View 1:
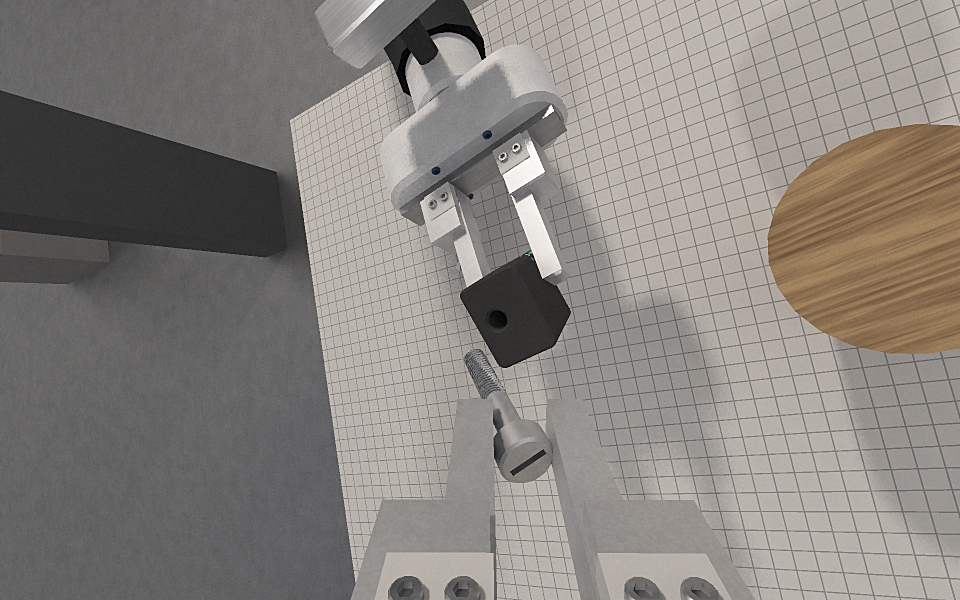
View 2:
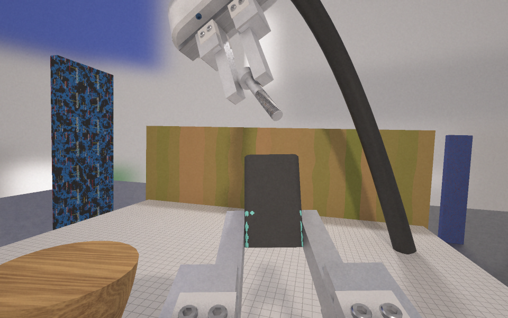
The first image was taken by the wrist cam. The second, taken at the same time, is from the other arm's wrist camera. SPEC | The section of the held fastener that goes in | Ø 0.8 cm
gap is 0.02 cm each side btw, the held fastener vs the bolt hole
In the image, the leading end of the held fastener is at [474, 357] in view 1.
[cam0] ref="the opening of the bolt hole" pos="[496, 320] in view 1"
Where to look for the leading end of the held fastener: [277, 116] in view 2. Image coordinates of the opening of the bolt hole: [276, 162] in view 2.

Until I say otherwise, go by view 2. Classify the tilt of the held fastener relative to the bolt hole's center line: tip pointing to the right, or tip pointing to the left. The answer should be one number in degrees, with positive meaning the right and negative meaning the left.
26

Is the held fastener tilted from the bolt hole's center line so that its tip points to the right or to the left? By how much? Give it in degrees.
26 deg right

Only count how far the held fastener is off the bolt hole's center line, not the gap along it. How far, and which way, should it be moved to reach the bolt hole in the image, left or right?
1.5 mm left

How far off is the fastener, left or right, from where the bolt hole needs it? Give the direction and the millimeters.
1.5 mm right

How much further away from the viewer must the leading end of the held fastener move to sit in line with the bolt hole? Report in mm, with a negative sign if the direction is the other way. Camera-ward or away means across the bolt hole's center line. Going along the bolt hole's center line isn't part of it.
-4.4

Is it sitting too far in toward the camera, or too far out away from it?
Too far out away from it

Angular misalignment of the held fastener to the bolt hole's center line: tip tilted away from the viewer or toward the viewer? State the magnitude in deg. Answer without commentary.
25 deg toward

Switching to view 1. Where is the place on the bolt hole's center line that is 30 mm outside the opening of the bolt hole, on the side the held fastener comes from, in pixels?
[473, 344]

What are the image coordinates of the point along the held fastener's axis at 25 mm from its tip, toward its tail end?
[494, 397]

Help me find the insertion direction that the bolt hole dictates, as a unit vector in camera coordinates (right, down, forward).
[0.32, -0.24, 0.92]

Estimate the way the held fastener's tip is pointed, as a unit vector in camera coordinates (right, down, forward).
[-0.27, -0.39, 0.88]

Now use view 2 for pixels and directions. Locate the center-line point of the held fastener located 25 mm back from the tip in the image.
[261, 95]

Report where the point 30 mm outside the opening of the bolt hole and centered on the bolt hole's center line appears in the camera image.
[275, 114]

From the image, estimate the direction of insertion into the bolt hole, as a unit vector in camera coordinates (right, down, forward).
[0.01, 0.97, -0.25]

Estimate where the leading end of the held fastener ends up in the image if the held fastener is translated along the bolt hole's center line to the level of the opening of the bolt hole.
[279, 163]

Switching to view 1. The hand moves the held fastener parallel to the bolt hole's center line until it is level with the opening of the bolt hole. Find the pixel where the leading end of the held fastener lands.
[498, 331]
